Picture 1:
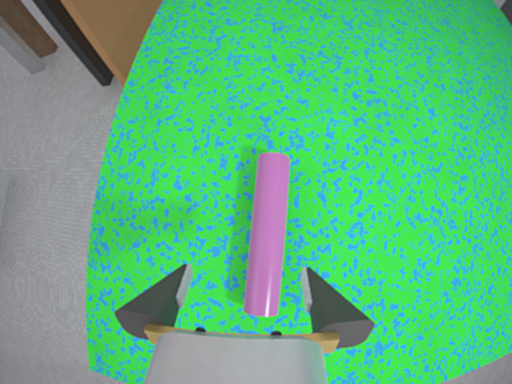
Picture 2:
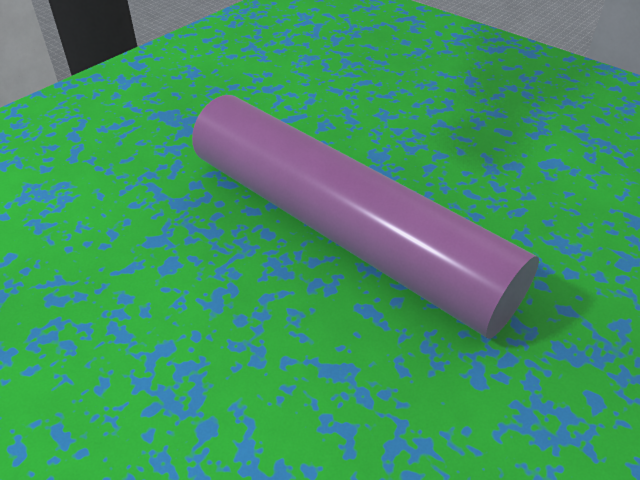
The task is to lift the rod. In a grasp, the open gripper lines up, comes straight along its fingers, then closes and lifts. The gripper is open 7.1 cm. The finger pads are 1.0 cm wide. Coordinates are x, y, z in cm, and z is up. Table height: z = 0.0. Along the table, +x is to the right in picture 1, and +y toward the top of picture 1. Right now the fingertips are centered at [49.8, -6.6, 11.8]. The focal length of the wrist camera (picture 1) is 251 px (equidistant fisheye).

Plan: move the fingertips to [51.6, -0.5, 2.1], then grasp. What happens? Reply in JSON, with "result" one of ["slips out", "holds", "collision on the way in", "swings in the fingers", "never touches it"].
{"result": "holds"}

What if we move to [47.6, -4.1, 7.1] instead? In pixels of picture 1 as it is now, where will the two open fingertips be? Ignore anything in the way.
[183, 236] and [266, 238]

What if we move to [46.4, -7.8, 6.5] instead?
[172, 277] and [252, 282]

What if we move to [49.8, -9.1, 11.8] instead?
[192, 305] and [301, 308]

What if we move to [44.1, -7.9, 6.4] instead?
[149, 275] and [225, 282]
